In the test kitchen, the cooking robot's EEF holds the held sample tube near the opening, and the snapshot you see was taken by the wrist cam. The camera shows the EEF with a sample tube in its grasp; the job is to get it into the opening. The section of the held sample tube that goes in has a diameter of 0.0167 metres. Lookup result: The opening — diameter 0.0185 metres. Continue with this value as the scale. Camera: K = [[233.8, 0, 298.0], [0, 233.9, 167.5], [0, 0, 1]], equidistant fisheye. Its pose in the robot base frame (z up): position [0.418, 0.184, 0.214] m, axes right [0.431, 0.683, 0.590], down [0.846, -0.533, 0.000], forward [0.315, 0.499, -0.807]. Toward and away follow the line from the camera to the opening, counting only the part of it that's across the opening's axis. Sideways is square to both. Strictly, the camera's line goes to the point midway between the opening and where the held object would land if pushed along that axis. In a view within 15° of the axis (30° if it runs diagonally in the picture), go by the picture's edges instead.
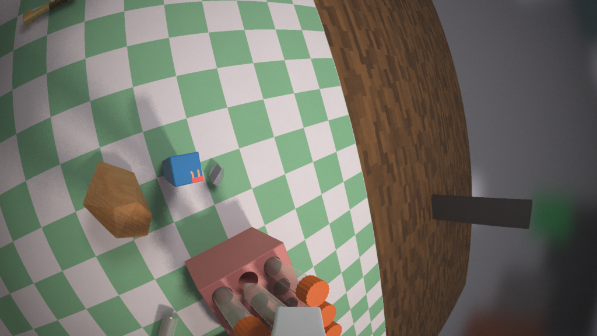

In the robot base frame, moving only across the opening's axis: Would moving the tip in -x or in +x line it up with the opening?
+x

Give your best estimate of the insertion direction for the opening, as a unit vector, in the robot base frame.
[0.00, 0.00, -1.00]

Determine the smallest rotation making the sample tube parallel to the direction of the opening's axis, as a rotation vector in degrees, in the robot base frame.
[0, 0, 0]

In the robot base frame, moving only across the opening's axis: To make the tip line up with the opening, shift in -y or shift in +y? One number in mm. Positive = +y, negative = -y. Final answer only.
4.3
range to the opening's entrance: 20.5 cm
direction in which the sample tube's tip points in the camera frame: [-0.59, 0.00, 0.81]
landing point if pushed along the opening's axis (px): (242, 281)
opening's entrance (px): (248, 281)
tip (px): (245, 285)

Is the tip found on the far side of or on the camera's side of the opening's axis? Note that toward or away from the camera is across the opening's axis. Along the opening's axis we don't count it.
camera's side

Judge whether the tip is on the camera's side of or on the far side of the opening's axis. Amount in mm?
camera's side, 4.0 mm
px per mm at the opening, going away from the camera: 1.0
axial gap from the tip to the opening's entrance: 6.8 mm
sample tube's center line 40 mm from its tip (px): (270, 308)
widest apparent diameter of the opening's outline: 21 px
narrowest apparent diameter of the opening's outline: 18 px

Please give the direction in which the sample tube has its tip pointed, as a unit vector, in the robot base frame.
[0.00, 0.00, -1.00]
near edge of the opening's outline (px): (242, 274)
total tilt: 0°
